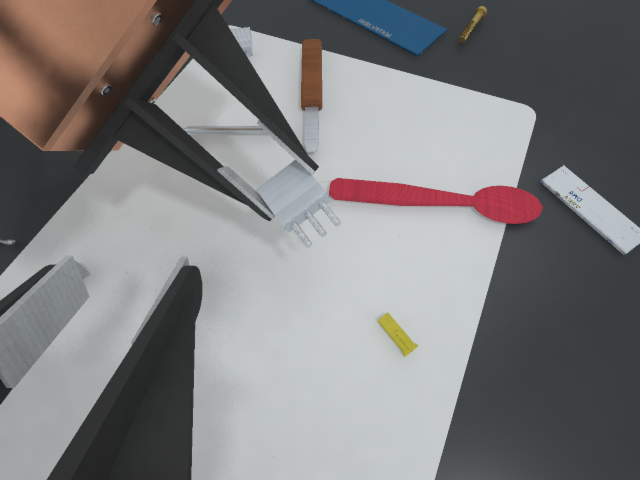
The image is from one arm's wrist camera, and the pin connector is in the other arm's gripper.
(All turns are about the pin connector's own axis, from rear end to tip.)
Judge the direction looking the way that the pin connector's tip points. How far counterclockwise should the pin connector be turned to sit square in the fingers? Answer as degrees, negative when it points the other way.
-14

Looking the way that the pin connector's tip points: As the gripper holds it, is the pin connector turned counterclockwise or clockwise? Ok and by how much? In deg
counterclockwise, 14 deg

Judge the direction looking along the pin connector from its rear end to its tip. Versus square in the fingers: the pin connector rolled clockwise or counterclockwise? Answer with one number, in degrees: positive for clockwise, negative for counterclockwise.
-14

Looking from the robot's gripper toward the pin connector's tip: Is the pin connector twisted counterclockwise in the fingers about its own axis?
yes
